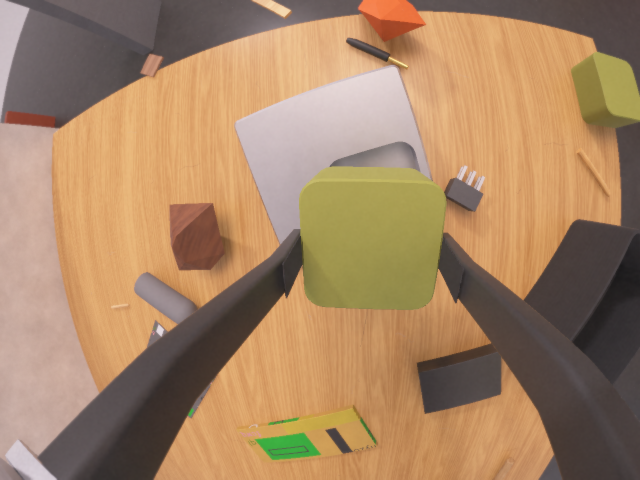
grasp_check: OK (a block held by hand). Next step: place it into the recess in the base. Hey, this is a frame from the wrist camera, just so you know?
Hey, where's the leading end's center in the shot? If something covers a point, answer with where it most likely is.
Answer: x=369, y=220

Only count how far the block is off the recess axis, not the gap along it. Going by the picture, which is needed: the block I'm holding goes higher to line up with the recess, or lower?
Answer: higher

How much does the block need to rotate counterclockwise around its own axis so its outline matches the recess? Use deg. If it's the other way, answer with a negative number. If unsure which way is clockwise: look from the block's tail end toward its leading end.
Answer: 17

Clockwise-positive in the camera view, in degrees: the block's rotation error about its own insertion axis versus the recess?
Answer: 17°

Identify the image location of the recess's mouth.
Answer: x=380, y=193

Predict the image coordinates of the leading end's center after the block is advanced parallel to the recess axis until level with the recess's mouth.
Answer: x=368, y=201

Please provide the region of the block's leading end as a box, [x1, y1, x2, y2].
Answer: [316, 168, 424, 268]

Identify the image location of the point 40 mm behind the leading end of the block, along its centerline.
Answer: x=371, y=250

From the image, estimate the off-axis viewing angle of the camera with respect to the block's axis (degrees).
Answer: 18°

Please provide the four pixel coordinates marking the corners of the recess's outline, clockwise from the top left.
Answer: x=323, y=163, x=411, y=137, x=432, y=223, x=350, y=245
